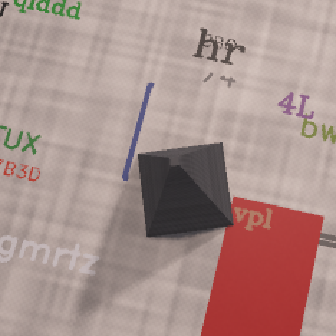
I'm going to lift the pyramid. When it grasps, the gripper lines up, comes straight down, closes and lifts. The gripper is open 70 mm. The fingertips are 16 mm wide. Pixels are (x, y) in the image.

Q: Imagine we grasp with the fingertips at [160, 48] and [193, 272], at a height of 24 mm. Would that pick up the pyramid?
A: Yes.
